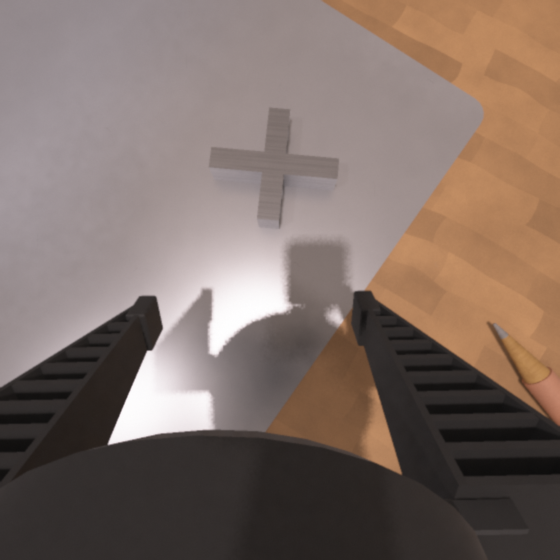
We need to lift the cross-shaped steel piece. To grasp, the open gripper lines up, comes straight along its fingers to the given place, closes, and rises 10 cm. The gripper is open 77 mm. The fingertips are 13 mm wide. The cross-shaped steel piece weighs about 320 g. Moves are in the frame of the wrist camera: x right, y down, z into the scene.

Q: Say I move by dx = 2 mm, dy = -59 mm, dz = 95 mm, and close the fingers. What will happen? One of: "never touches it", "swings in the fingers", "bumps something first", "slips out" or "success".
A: success

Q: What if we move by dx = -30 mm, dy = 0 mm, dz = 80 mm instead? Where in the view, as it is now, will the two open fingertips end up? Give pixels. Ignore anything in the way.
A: (156, 300) and (278, 297)

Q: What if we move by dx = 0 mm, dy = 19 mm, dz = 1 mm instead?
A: (161, 358) and (351, 354)

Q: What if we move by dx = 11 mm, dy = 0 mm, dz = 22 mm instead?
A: (200, 308) and (366, 304)

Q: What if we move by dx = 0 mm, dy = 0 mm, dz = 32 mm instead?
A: (182, 306) and (338, 302)
